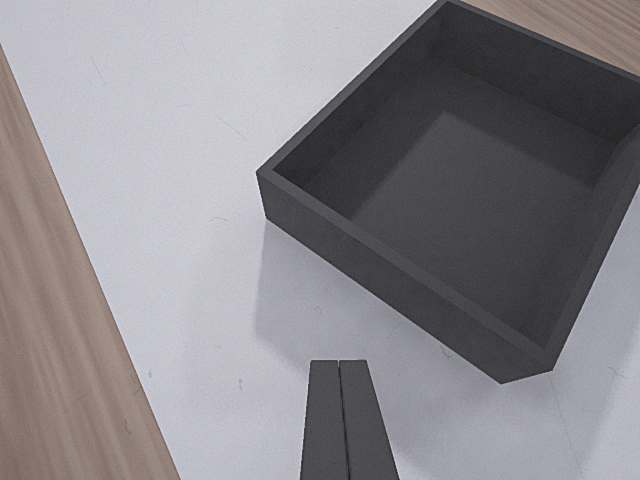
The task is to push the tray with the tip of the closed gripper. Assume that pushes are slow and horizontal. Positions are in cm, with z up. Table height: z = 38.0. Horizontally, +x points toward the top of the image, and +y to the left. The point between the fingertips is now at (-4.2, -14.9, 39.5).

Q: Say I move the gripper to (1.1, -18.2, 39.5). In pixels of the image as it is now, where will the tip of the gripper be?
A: (426, 223)

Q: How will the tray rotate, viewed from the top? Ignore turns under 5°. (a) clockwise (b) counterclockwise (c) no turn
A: c
